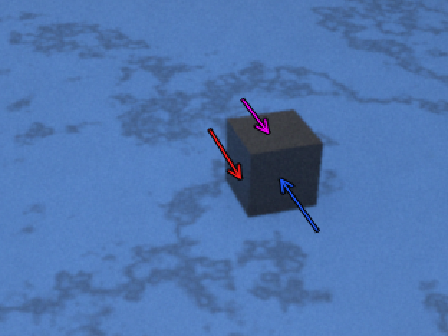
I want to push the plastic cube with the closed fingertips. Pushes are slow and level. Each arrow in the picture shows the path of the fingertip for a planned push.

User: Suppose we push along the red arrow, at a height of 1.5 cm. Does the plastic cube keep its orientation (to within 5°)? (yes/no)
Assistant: no
